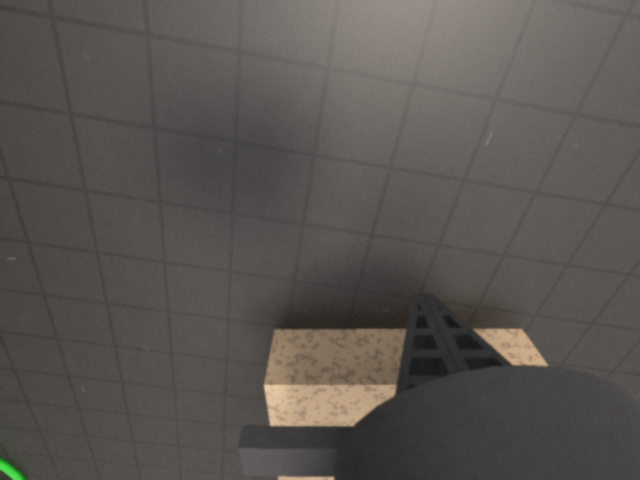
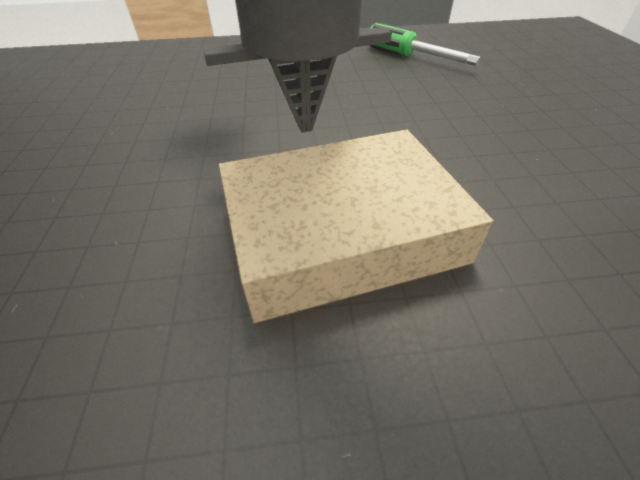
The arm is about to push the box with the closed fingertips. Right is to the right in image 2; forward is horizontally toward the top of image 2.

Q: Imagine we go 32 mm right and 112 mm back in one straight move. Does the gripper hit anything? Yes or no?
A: Yes
